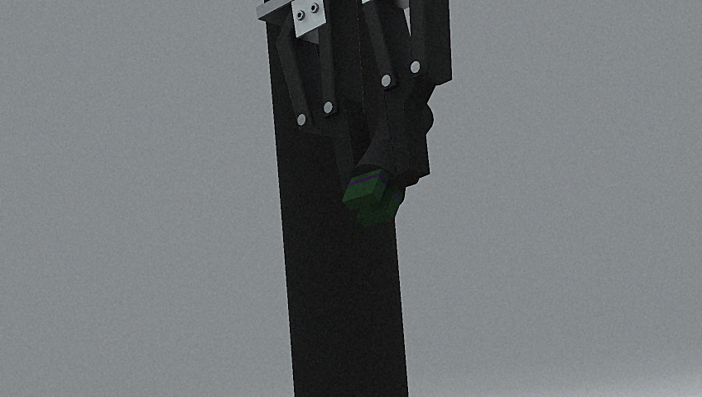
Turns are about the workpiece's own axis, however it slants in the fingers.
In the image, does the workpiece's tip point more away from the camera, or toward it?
toward
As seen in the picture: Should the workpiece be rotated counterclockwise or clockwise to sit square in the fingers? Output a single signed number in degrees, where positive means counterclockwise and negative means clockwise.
4.7
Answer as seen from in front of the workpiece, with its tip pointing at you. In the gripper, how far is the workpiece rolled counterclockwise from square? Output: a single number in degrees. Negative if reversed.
-4.7
